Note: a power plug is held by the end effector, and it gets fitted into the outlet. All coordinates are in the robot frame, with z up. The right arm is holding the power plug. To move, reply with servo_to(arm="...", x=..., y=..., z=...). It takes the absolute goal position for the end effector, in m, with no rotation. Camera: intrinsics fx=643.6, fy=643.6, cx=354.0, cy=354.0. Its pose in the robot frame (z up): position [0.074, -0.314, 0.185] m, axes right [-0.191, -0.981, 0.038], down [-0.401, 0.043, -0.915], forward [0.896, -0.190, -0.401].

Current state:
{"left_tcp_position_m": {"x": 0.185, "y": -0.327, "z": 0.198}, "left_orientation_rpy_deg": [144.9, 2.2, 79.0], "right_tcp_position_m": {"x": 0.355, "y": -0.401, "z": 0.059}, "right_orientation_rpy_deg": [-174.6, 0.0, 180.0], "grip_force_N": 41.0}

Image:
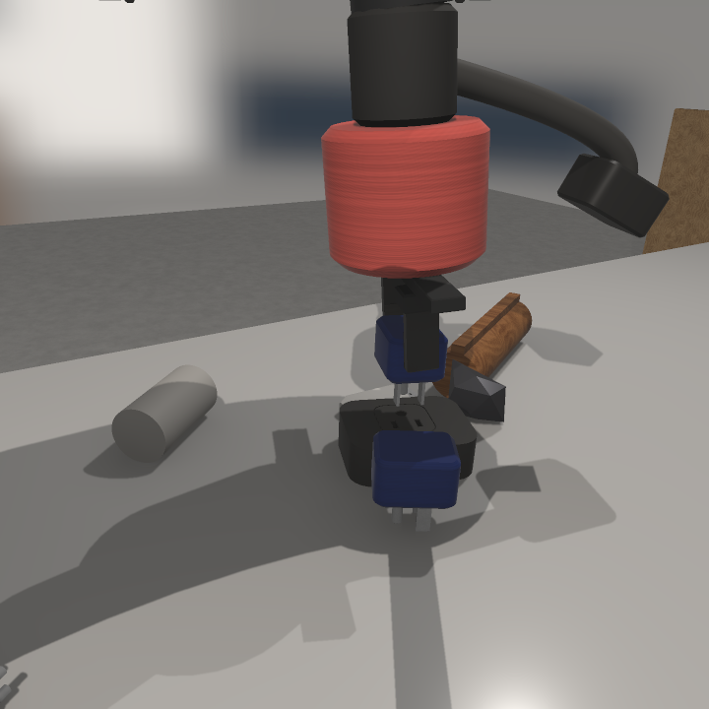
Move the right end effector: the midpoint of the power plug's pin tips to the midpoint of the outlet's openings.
servo_to(arm="right", x=0.355, y=-0.401, z=0.047)
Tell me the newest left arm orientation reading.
[144.9, 2.2, 79.0]
